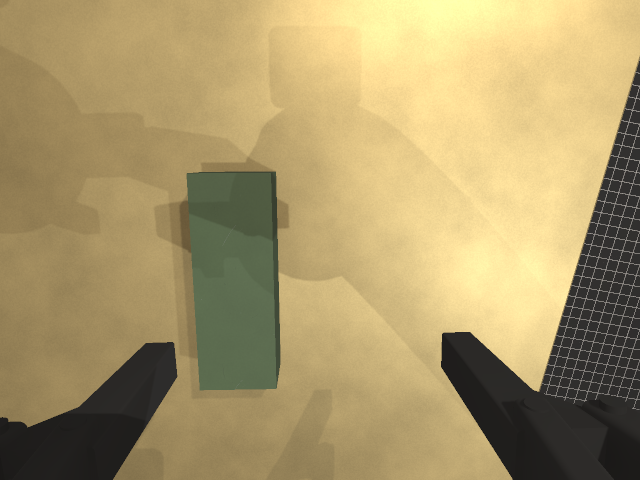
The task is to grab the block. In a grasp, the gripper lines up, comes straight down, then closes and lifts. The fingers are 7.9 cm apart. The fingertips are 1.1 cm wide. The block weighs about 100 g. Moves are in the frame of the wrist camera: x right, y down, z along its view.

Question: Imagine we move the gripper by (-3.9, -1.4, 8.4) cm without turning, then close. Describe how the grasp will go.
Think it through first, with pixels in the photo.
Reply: Open fingertips: (154, 282) and (314, 277)
Their height above the table: 1.8 cm
Way in: clear.
The fingers overlap it by 1.1 cm from their tips.
Width at the pads: 3.7 cm
Once gripped, the pads press on it head-on.
Weight: about 100 g
Center of mass: (238, 278), 0.1 cm horizontally from the middle of where it's gripped
The pads can hold that.
Answer: It's held firmly, and lifts cleanly.

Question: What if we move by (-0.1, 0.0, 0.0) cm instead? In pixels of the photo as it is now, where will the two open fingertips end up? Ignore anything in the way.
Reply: (173, 360) and (439, 350)

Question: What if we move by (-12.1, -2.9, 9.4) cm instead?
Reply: (4, 252) and (157, 247)
